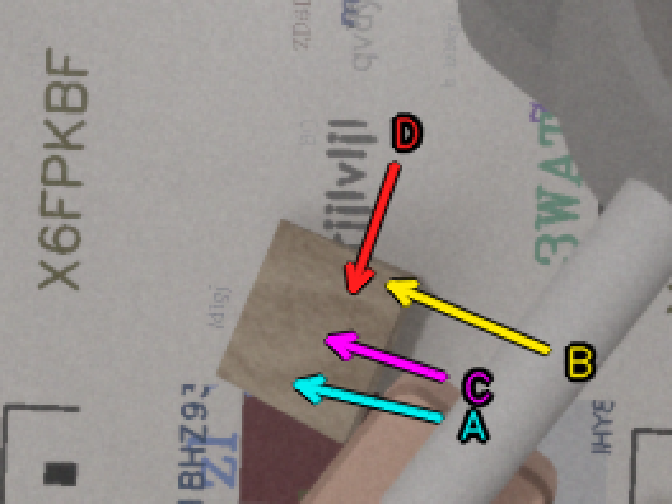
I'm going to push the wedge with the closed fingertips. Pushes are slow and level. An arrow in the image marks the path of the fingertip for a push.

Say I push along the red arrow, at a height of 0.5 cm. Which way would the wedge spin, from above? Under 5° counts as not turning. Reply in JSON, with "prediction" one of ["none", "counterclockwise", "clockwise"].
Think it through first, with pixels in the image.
The push goes from (394, 166) to (353, 288).
In the image, it goes mostly down.
The center of mass is at (333, 335).
The push's line passes through the center of mass.
Pushing down, through the center of mass, slides it with almost no turn.
Answer: {"prediction": "none"}
